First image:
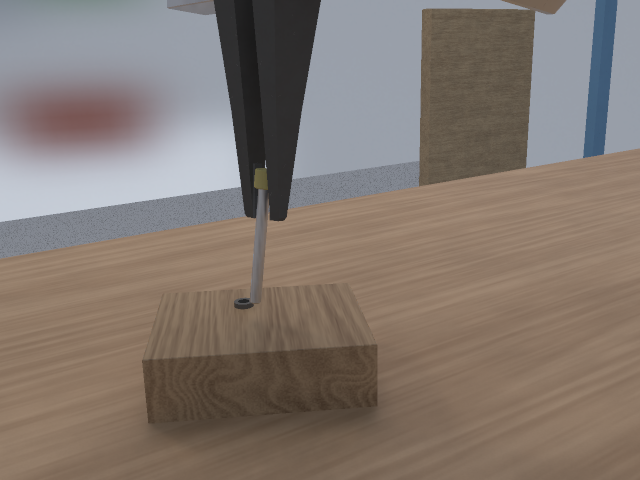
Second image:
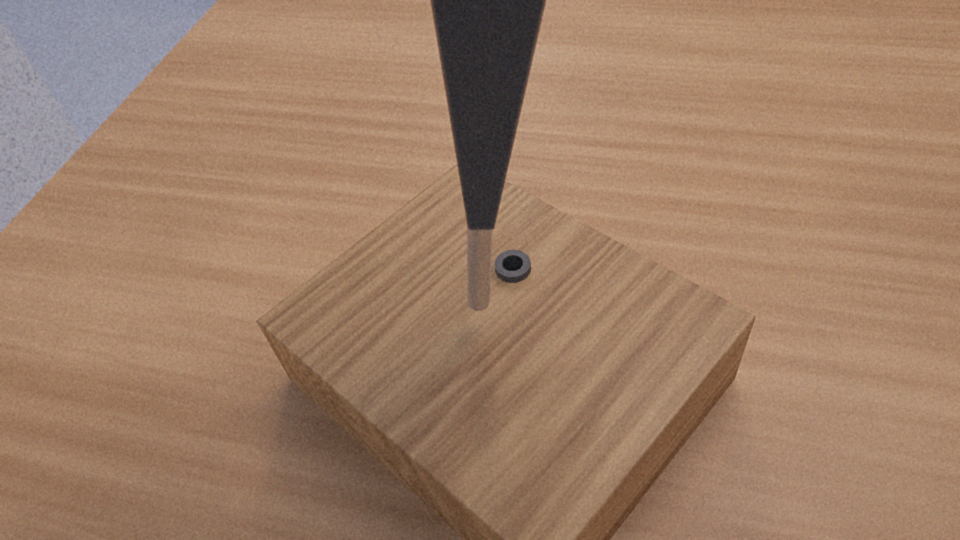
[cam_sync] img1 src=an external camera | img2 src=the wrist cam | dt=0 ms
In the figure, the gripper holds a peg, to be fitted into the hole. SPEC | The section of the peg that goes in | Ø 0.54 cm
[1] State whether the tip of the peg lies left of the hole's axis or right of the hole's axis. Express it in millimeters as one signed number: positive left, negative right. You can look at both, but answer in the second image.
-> 10.0
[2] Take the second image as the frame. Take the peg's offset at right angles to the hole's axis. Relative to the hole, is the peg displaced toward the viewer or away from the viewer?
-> Toward the viewer
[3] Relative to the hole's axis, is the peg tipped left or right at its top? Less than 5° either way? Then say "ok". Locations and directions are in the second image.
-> Right
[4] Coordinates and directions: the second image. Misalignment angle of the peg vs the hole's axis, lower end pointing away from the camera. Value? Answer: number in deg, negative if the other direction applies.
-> 4
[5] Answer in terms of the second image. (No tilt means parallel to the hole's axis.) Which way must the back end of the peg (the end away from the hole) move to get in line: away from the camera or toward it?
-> Away from the camera
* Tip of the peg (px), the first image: (255, 302)
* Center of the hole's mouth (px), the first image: (243, 301)
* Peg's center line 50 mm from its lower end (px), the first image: (263, 198)
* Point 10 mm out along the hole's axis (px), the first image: (242, 282)
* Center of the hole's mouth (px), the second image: (512, 263)
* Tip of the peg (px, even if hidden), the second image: (478, 303)
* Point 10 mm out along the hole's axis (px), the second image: (510, 237)
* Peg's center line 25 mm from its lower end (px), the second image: (479, 238)
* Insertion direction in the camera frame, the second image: [0.10, 0.65, 0.76]
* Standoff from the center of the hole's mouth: 5.8 mm
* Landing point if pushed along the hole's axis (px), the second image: (480, 317)
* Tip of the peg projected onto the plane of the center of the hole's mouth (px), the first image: (255, 314)
